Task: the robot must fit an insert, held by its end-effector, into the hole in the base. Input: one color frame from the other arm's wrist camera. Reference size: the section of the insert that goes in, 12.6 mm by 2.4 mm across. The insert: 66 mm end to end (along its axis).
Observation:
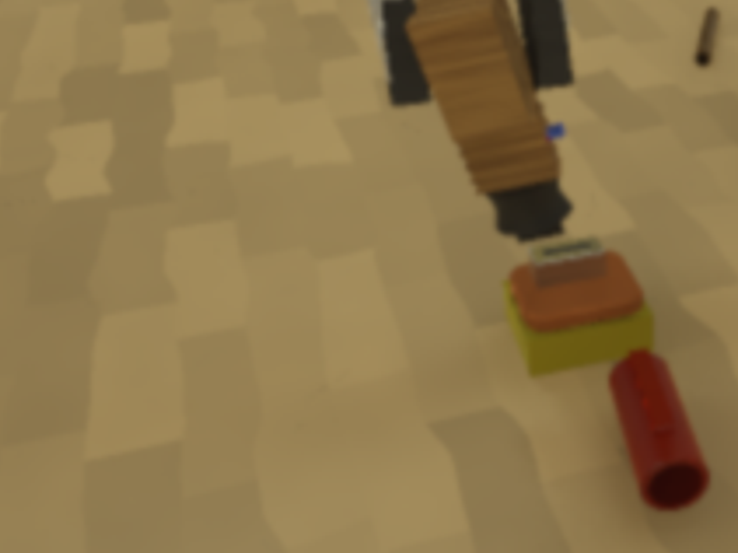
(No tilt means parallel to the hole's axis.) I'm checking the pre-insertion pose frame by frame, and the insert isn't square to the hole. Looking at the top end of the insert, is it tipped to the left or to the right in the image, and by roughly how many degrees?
To the left, about 13°
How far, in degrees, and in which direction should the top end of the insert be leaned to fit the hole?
13° to the right
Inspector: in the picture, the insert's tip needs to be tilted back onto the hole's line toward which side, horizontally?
Left
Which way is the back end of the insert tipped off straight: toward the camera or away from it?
The back end is tipped toward the camera.
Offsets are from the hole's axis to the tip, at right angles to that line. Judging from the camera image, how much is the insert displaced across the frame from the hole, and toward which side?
6.2 mm toward the left
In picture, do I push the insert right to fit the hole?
Yes
